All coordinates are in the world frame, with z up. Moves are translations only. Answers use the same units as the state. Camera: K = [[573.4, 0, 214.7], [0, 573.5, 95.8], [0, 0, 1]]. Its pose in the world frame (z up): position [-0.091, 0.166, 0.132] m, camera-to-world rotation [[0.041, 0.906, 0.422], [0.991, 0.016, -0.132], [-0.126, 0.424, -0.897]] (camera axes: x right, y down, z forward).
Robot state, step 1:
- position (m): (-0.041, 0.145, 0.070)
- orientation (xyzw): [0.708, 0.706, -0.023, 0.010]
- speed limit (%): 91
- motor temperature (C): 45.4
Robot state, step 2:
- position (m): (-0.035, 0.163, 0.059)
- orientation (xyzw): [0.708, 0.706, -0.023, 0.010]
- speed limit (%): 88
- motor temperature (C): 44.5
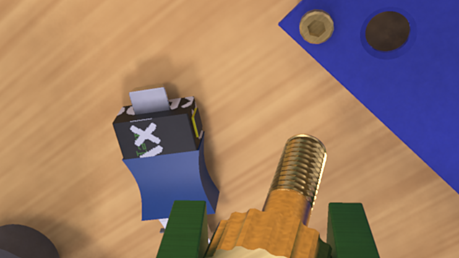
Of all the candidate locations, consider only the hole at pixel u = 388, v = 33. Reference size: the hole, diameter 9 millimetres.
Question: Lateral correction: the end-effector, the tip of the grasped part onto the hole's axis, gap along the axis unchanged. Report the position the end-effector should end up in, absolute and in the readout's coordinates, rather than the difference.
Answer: (-0.051, 0.179, 0.059)
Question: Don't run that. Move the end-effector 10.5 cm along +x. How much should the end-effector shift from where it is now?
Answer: (0.105, 0.000, 0.000)
